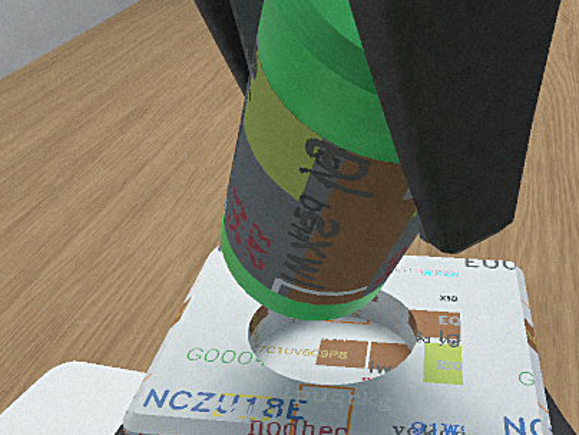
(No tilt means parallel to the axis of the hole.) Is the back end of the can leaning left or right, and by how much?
Right, 14°

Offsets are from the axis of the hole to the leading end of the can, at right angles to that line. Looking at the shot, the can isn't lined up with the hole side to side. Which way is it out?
Left

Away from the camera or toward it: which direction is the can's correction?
Away from the camera.

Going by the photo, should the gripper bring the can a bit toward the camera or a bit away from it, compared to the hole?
A bit away from the camera, 2.0 mm.

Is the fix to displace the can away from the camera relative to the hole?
Yes

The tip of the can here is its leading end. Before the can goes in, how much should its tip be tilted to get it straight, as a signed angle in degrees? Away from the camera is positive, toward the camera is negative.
-29°

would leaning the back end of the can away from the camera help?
yes
